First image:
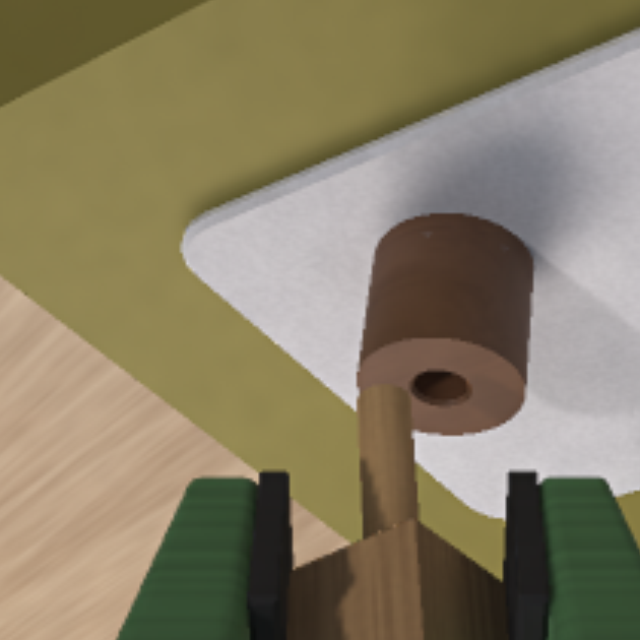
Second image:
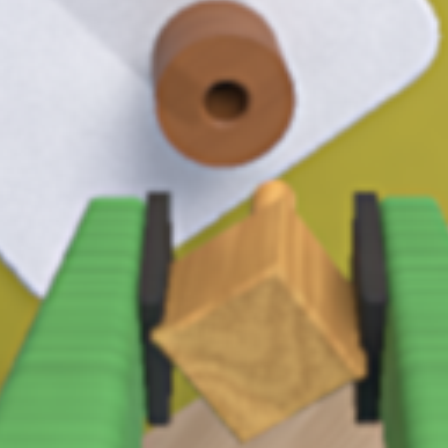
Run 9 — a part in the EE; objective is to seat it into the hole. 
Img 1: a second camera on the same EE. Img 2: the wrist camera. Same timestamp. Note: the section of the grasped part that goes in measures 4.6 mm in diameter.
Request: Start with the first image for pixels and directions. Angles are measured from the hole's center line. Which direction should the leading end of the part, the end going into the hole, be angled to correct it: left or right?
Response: right
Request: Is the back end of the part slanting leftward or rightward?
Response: It slants rightward.
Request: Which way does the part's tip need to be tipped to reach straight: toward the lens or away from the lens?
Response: Toward the lens, by 3°.
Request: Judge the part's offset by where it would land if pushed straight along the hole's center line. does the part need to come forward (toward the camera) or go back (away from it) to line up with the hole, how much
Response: back, 8.1 mm
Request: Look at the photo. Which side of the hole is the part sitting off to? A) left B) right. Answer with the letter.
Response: A
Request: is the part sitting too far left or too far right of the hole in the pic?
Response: too far left
